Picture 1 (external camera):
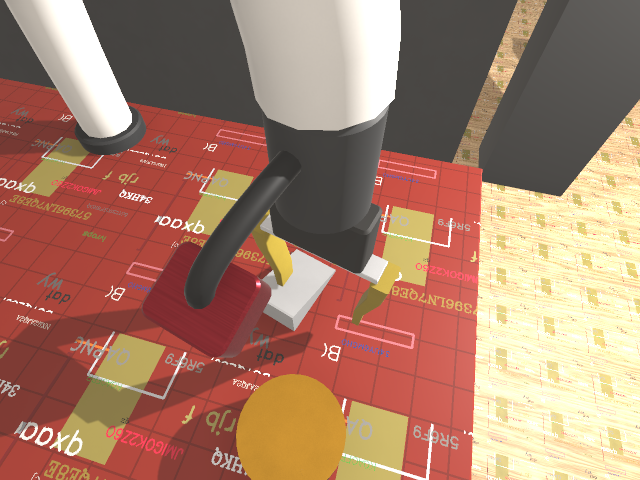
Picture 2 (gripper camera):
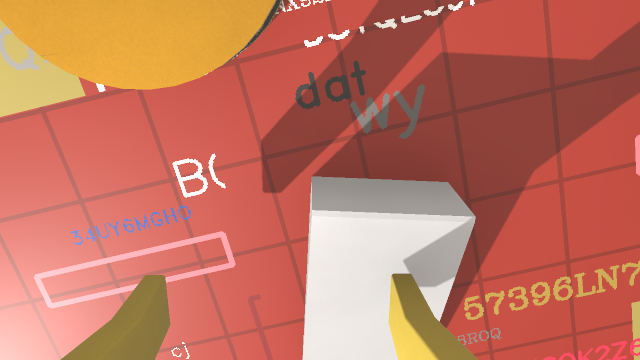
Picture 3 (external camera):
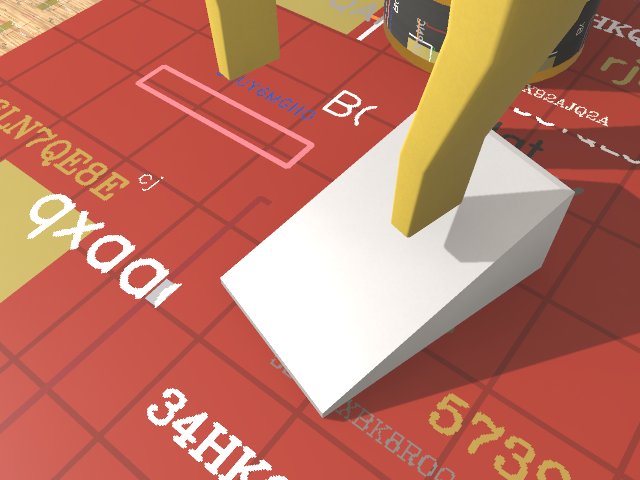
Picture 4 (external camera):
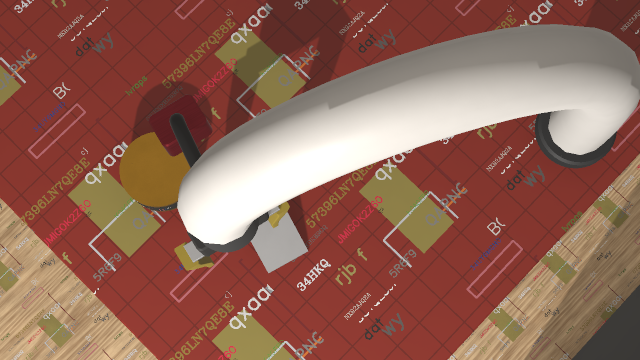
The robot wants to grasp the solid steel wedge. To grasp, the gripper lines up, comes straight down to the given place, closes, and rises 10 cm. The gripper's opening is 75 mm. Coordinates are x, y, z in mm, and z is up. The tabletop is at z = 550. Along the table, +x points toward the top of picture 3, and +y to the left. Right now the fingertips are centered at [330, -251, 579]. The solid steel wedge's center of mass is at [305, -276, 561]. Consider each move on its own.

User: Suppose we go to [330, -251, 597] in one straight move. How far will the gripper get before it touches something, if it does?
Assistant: All the way

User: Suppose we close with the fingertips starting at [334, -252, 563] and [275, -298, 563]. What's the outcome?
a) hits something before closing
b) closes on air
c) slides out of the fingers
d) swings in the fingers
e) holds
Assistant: e

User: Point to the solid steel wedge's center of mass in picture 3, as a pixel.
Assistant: [415, 234]
